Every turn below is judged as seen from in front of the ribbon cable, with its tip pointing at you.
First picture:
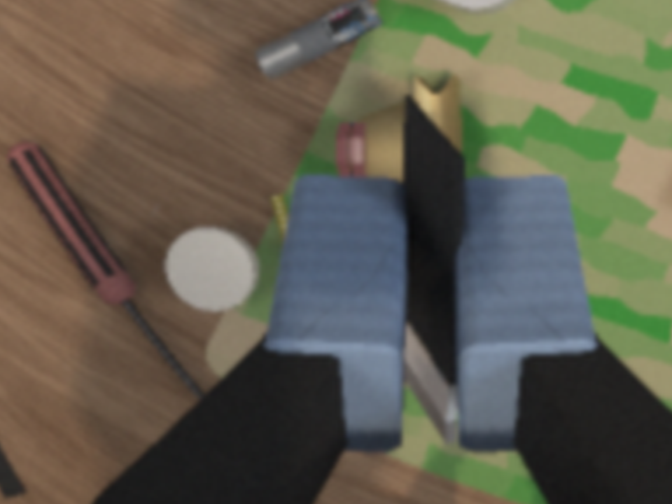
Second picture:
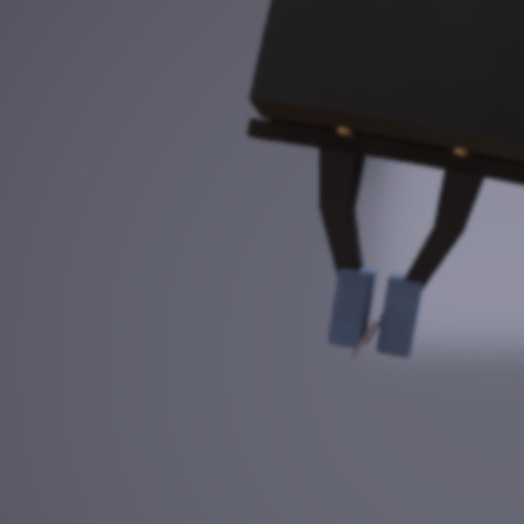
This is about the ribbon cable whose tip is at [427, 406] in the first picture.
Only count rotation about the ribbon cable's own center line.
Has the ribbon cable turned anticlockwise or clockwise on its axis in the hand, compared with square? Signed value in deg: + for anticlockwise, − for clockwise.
-23

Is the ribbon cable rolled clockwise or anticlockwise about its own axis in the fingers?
Clockwise
